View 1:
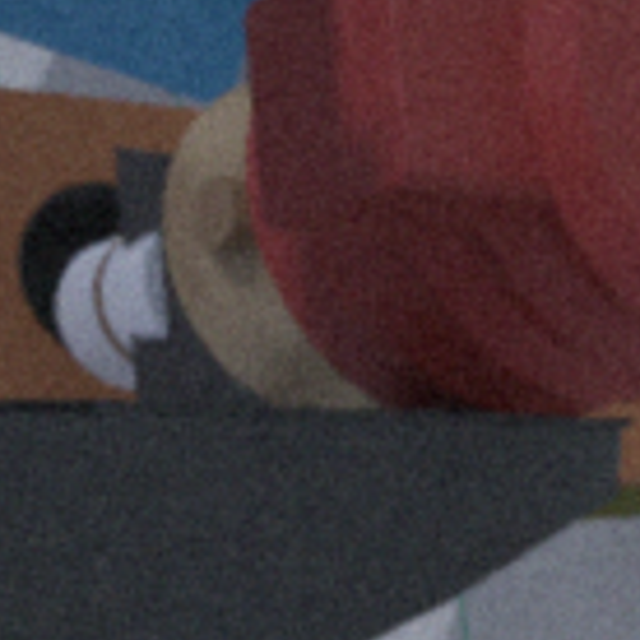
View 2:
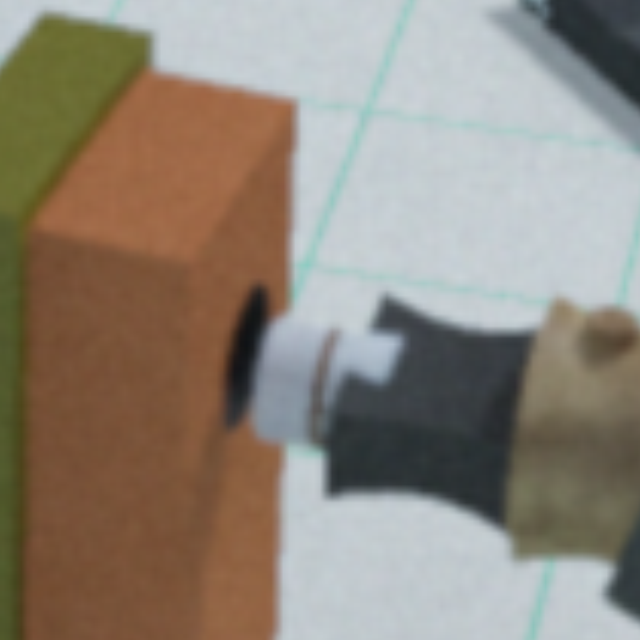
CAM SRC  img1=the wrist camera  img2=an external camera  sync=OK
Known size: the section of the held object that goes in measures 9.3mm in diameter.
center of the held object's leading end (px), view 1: [127, 316]
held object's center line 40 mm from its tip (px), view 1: [553, 175]
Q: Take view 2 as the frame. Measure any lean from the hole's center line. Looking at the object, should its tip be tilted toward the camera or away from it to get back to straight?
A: away
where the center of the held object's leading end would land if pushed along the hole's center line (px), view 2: [233, 369]
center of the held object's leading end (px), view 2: [269, 377]
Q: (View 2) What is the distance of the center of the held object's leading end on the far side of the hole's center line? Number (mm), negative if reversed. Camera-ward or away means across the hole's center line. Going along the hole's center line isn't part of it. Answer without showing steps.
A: -3.0
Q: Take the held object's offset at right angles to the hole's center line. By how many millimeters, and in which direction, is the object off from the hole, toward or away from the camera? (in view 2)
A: 3.0 mm toward the camera
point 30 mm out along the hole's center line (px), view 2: [625, 441]
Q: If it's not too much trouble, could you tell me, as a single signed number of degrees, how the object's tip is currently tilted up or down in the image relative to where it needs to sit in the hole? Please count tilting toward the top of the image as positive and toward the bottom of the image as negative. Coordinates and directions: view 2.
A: -2°
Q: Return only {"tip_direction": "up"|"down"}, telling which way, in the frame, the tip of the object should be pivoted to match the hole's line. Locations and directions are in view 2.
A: {"tip_direction": "up"}
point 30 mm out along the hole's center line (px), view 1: [411, 197]
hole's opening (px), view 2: [246, 356]
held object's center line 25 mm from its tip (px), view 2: [593, 438]
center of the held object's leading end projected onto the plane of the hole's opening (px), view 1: [101, 323]
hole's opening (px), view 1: [109, 273]
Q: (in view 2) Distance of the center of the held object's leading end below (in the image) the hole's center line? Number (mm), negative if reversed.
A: 1.2
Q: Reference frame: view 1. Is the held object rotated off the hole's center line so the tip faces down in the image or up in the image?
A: down
